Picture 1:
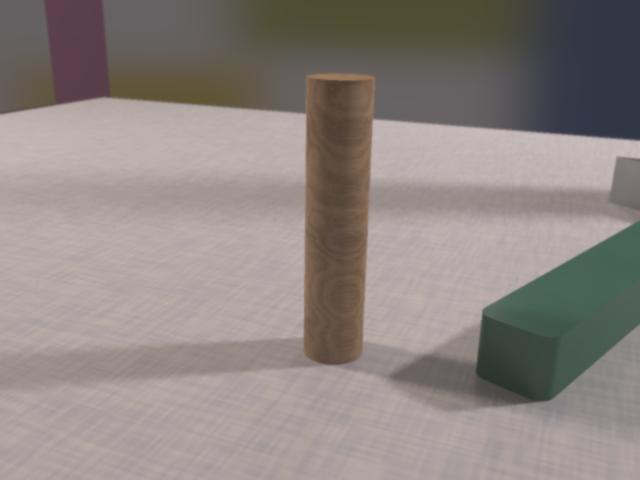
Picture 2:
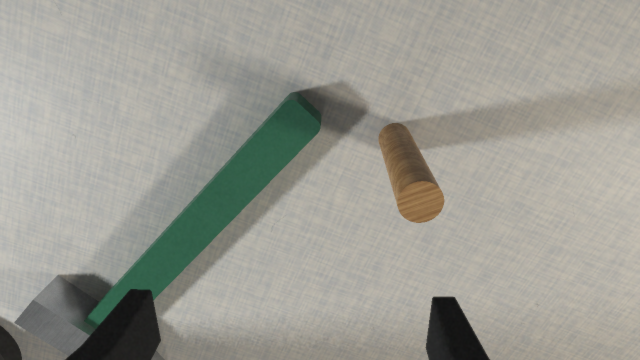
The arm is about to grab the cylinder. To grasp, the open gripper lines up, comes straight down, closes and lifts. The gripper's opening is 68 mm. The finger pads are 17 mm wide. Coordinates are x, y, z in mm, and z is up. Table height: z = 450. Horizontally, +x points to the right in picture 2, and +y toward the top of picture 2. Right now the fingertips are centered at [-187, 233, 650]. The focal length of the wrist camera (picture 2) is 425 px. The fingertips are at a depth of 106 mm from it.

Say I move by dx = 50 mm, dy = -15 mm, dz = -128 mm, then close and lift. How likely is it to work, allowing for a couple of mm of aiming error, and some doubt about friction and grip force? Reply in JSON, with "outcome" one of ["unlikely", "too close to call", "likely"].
{"outcome": "likely"}

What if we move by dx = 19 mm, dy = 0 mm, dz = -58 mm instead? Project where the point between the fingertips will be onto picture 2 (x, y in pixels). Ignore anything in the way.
[357, 212]

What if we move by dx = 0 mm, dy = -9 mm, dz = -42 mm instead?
[303, 256]
